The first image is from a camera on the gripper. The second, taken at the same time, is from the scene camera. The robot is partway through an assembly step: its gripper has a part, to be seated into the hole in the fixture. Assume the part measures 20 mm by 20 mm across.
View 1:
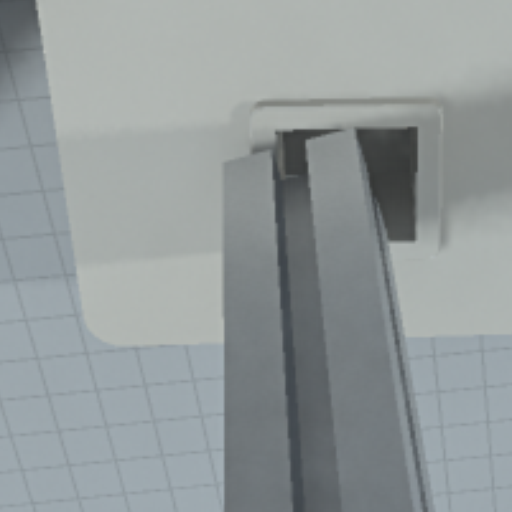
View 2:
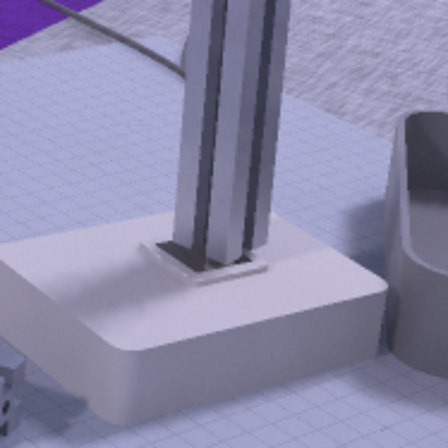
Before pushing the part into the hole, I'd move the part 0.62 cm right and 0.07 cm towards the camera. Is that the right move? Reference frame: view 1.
Not yet. Tilt the part's rear end 4 degrees left, pivoting on its tip. Turn it 14 degrees clockwise, as seen from its rear end. Then make that move, and push it straight in.
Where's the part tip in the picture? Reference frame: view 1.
(306,198)
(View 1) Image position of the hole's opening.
(348,187)
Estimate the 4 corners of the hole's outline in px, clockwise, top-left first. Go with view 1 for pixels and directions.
(275,130), (417,127), (416,241), (281,245)
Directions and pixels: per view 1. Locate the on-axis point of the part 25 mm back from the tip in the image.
(316,298)
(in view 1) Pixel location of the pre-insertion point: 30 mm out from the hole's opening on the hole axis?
(350,309)
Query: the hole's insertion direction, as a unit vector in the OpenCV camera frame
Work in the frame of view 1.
[-0.07, -0.53, 0.85]
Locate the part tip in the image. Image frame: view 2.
(219,242)
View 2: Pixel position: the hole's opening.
(203,252)
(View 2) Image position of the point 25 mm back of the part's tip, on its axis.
(226,166)
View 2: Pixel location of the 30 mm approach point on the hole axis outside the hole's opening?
(216,159)
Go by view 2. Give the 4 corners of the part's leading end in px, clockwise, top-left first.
(172,241), (214,220), (267,243), (225,265)
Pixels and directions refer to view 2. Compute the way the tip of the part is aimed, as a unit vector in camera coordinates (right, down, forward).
[-0.06, 0.93, 0.35]
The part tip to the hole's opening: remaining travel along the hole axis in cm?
0.20 cm
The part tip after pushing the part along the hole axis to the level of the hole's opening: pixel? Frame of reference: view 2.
(219,248)
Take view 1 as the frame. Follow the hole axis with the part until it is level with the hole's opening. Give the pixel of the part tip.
(307,191)
